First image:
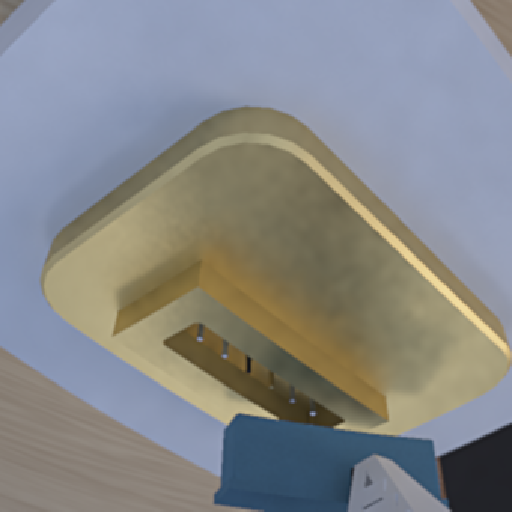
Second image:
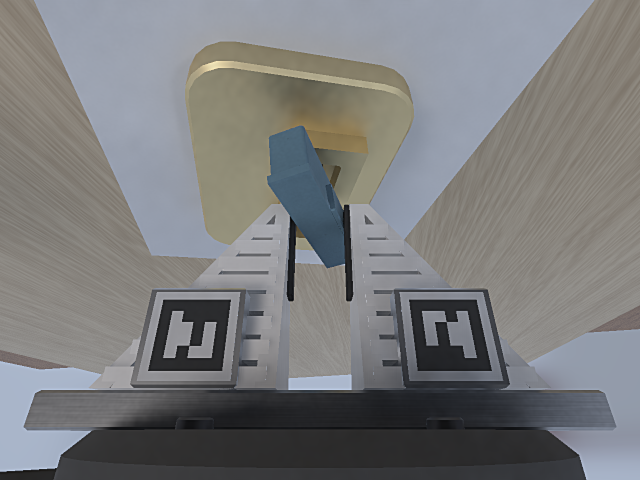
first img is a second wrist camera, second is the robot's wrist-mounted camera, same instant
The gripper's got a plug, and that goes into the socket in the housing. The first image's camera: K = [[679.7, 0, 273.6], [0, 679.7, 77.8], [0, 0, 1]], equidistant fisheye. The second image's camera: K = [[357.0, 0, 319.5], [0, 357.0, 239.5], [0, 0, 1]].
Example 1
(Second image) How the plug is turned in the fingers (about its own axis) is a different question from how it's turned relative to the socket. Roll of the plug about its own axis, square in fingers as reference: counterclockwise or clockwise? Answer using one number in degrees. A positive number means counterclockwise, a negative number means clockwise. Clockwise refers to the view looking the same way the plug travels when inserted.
18.2
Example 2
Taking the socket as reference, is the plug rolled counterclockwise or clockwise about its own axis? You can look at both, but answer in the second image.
counterclockwise
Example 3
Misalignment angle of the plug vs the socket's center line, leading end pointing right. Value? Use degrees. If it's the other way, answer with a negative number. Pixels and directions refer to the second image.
-4.7
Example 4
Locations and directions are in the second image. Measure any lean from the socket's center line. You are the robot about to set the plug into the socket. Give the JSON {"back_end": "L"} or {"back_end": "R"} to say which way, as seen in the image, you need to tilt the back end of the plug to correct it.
{"back_end": "L"}
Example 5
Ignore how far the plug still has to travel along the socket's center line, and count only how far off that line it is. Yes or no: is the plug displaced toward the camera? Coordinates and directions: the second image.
Yes
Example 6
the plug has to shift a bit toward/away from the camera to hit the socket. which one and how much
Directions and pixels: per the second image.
away, 17 mm
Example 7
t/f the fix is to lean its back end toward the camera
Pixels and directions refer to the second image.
false
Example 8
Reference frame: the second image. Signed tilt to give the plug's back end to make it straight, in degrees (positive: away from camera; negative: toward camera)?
+3.2°
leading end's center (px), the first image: [331, 437]
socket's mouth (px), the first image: [259, 386]
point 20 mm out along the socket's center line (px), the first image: [257, 485]
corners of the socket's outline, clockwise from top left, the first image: [159, 342], [198, 320], [347, 421], [310, 437]
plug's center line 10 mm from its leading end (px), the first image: [333, 486]
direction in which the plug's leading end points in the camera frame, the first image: [0.01, -0.56, 0.83]
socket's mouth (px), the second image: [312, 206]
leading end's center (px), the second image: [313, 183]
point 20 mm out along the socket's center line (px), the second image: [314, 264]
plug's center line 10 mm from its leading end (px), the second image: [317, 213]
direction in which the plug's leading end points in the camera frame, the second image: [-0.12, -0.83, 0.54]
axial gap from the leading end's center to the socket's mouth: 0.004 m
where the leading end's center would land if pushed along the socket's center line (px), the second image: [313, 170]
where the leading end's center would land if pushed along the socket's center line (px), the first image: [330, 418]
